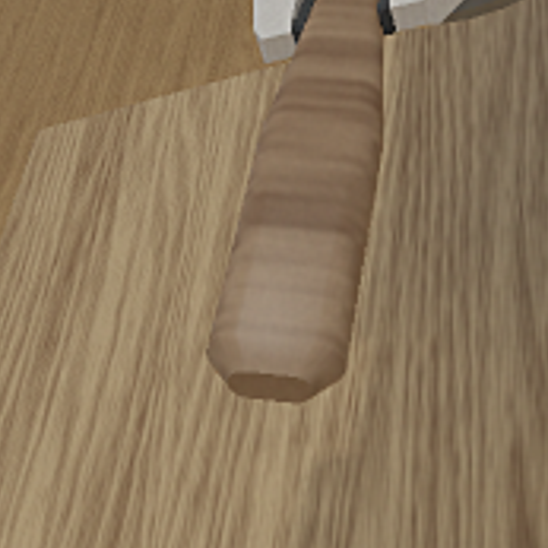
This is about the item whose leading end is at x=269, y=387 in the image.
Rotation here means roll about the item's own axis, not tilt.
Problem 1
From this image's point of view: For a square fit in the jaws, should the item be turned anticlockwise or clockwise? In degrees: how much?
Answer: anticlockwise, 20°
